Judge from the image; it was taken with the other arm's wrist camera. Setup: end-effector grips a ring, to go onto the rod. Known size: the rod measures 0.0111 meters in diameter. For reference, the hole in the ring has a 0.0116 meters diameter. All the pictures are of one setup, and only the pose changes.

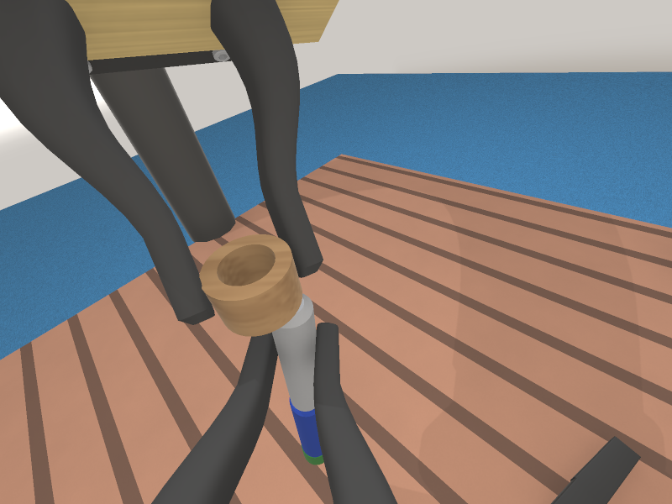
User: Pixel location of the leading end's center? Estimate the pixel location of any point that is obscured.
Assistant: (262, 300)

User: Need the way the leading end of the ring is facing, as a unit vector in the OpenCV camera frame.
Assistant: [0.10, 0.74, 0.66]

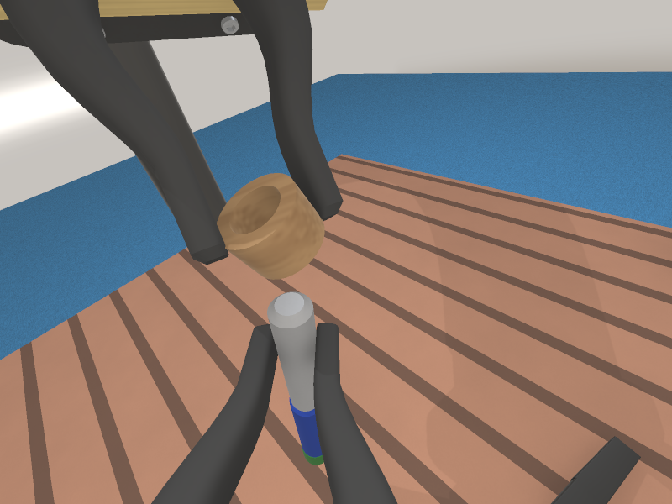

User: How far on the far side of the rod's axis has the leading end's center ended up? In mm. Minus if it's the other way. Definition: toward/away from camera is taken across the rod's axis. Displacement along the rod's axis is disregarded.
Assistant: 5.0

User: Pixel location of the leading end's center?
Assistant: (288, 242)

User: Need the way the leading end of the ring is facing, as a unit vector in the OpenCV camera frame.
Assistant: [0.41, 0.53, 0.74]

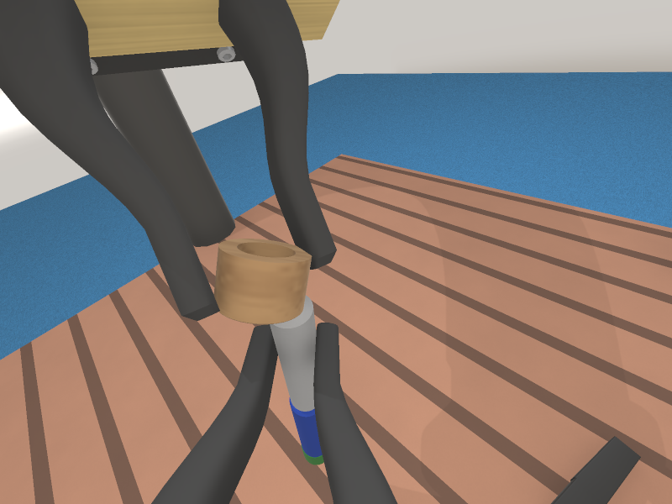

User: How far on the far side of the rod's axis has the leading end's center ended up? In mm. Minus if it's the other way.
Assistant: -3.1

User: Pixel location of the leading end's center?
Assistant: (260, 304)

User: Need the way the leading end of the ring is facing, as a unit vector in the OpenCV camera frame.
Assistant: [-0.17, 0.97, 0.19]

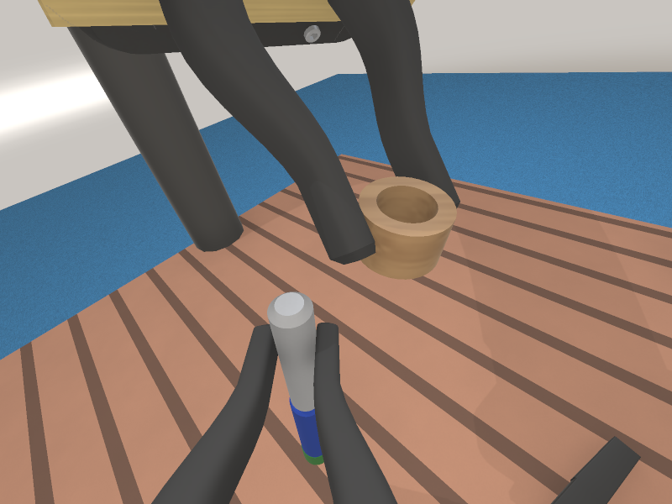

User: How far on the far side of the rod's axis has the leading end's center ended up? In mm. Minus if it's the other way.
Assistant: 4.2

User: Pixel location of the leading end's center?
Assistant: (396, 247)

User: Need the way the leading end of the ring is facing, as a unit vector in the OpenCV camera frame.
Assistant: [-0.03, 0.70, 0.71]

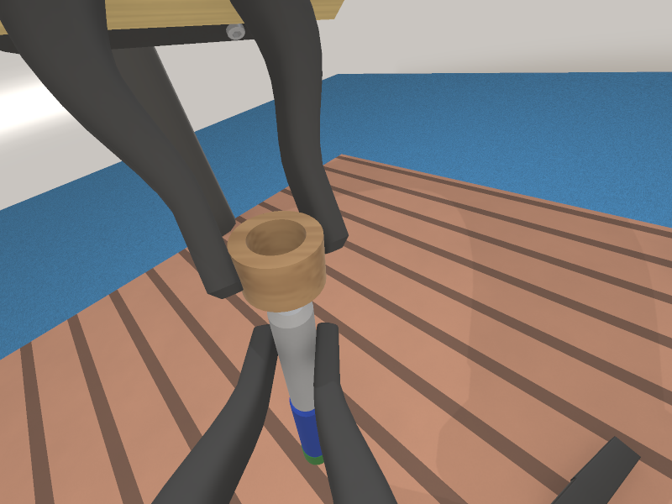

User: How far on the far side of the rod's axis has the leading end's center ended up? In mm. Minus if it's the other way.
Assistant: 0.0

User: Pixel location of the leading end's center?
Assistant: (284, 279)

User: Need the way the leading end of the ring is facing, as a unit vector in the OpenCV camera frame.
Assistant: [0.02, 0.78, 0.63]
